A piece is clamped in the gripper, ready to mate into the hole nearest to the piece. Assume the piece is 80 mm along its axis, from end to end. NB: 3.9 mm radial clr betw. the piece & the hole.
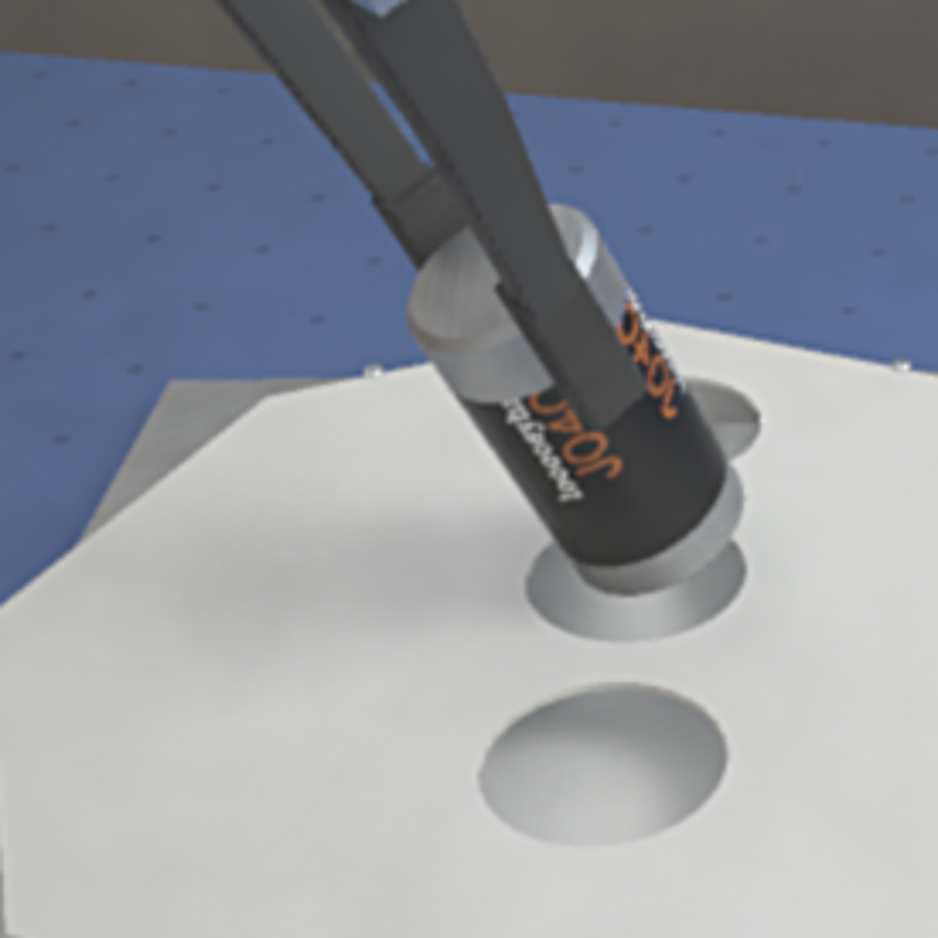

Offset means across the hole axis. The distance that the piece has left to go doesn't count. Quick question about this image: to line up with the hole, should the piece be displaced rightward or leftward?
It should be displaced leftward.
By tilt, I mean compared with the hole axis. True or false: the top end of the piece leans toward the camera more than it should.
True
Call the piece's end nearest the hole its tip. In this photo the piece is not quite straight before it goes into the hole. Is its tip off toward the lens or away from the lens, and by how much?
Away from the lens, 10°
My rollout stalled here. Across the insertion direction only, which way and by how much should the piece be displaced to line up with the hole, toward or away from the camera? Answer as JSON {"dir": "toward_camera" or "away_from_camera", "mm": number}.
{"dir": "toward_camera", "mm": 3}
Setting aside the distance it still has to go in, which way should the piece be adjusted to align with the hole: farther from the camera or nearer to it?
Nearer
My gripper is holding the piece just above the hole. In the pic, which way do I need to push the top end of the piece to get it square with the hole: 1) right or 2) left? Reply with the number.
1
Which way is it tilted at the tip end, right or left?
right
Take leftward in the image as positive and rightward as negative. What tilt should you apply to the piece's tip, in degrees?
20°
